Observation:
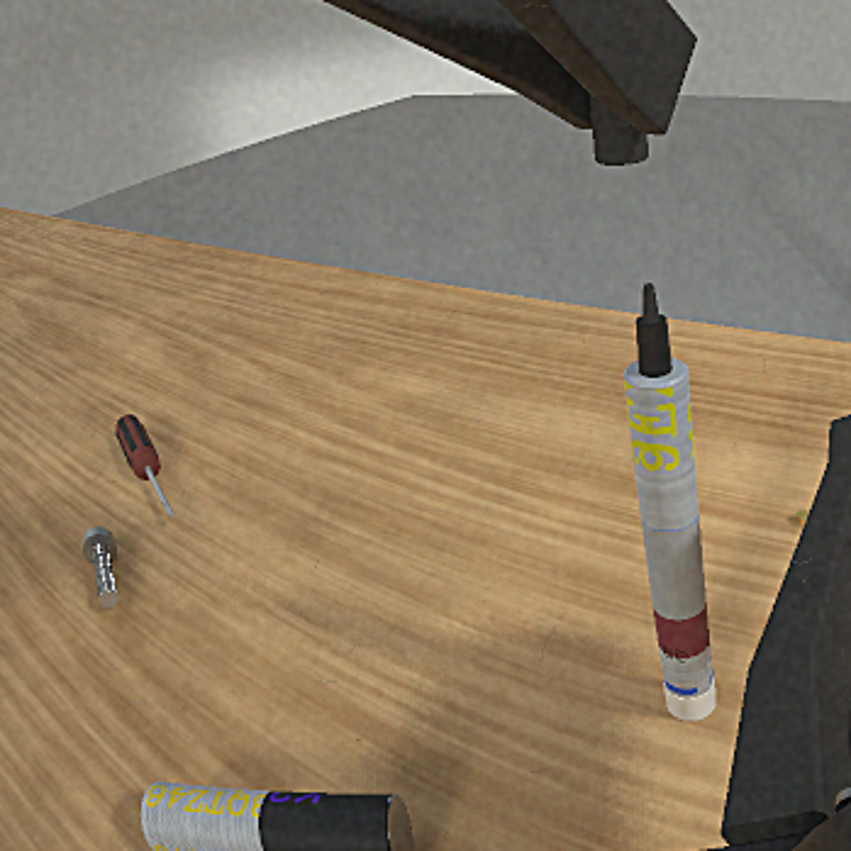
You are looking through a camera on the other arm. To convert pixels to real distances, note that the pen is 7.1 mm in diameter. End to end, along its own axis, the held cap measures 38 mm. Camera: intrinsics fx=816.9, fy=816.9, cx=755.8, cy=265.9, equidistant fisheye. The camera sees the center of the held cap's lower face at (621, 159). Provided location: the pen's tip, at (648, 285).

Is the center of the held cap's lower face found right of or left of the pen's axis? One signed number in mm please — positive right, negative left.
-3.3
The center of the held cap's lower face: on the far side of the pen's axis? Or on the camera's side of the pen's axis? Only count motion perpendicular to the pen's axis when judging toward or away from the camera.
Far side
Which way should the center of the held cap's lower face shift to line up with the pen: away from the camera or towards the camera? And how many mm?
Towards, 3.7 mm
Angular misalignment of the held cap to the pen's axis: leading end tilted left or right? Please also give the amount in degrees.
0.0°
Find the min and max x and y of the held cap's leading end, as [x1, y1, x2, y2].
[595, 153, 648, 166]
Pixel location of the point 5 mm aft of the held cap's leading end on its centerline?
(620, 134)
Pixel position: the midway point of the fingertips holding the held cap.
(634, 82)
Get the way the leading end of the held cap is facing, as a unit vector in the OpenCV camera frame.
[0.02, 0.93, 0.36]
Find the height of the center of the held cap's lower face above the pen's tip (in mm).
25.0 mm
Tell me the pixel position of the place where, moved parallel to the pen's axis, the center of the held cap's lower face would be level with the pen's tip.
(631, 279)
